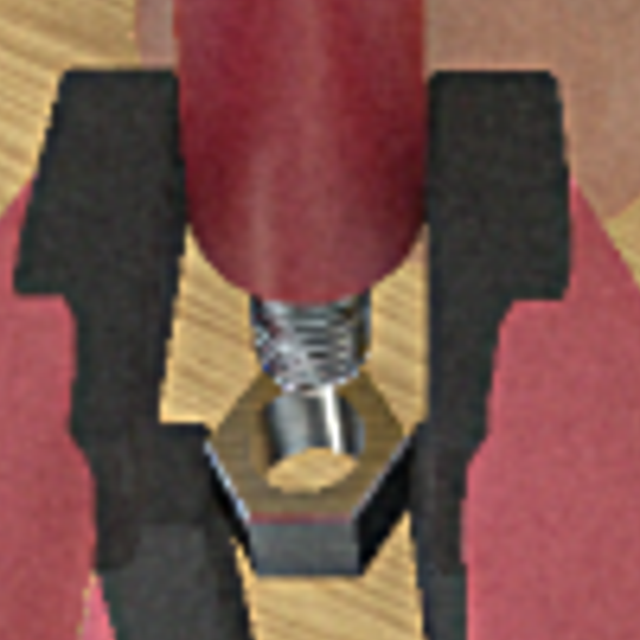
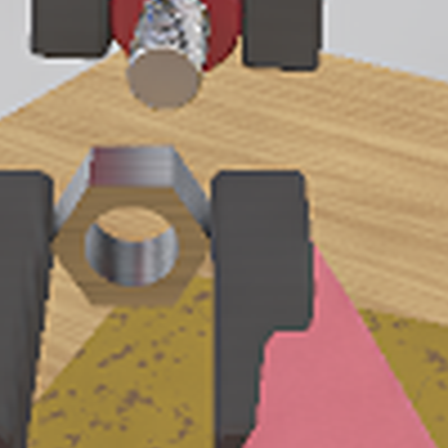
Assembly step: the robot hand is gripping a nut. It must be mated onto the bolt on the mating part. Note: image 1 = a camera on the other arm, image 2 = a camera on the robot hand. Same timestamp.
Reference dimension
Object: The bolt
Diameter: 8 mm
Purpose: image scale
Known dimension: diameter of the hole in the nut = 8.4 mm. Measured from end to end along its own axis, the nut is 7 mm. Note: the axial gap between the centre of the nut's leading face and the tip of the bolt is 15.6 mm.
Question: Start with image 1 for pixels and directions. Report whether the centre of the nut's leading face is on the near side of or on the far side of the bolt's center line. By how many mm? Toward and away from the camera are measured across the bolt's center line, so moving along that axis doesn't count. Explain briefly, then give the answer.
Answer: Image 1: leading end at [305, 438], bolt at [312, 344]
Image 2: leading end at [134, 203], bolt at [163, 78]
Let g be the gap along the axis, d the offset away from image 1's camera, and s the offset to the right in image 1
s ≈ -0.7 mm
In image 1 it looks 6.3 mm out along the axis: 0.62 g - 0.79 d = 6.3
In image 2 it looks 11.8 mm out along the axis: 0.51 g + 0.86 d - 0.08 s = 11.8
Solving: g = 15.7 mm, d = 4.3 mm
Answer: Far side, 4.3 mm
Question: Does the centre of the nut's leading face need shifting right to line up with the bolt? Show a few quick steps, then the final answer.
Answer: Leading end at [305, 438], bolt at [312, 344]
Gap along the axis ≈ 15.6 mm
Pushed straight on, it lands at [299, 291]
Its miss has a component of 11.2 px left
Scale that way ≈ 15.07 px/mm
Offset = 11.2 / 15.07 = 0.7 mm
Answer: Yes
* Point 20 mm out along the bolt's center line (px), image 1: [320, 530]
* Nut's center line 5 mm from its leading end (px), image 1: [313, 483]
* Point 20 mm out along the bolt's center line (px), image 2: [140, 192]
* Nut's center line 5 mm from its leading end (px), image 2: [132, 235]
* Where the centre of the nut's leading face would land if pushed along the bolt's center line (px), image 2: [152, 114]
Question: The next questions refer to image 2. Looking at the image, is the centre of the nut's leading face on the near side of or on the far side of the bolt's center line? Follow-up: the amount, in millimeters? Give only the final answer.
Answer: Far side, 4.4 mm
